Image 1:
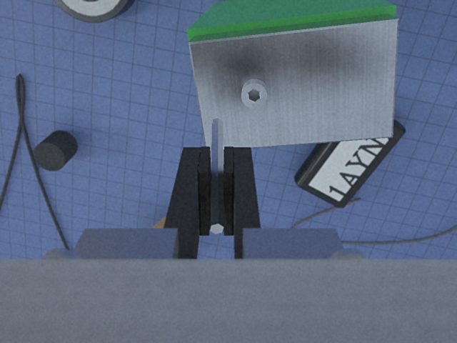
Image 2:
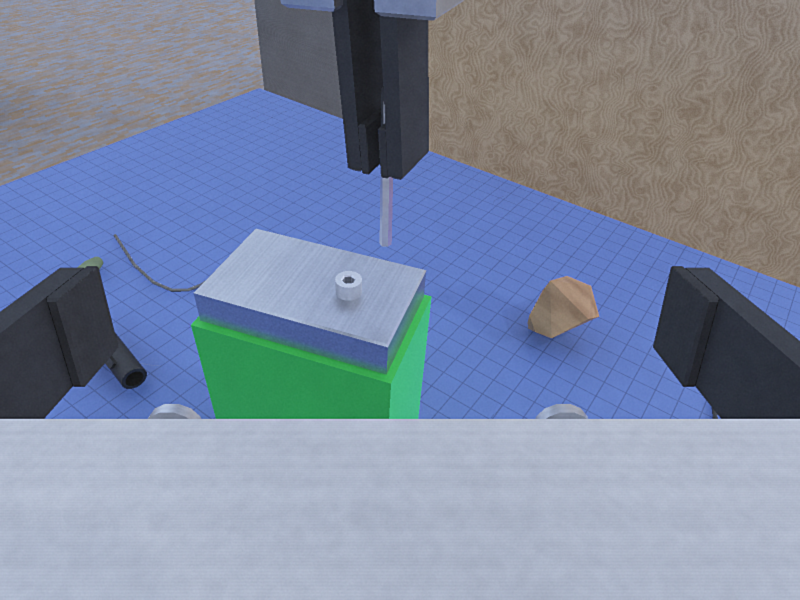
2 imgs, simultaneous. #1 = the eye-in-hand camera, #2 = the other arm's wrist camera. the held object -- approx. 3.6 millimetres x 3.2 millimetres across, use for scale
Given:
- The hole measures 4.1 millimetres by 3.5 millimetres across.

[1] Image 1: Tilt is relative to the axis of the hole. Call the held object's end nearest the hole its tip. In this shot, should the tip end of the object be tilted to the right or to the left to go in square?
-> It should be tilted to the right.
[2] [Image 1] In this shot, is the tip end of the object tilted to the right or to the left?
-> It's tilted to the left.
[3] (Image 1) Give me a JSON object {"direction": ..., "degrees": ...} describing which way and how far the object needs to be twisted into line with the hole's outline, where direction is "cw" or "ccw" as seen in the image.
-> {"direction": "ccw", "degrees": 18}
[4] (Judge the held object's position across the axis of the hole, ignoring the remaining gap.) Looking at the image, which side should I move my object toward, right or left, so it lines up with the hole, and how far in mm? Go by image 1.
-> Right, 10 mm
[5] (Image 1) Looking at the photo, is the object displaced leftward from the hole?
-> Yes
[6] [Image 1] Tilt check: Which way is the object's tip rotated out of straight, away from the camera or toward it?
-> The tip is rotated 9° toward the camera.
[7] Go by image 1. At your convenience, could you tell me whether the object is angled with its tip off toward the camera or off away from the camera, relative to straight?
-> Toward
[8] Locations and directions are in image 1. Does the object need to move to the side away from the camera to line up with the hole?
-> No
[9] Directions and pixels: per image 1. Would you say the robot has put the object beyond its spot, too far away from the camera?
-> Yes
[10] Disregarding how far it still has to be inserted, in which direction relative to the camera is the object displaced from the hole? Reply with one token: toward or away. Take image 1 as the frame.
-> away
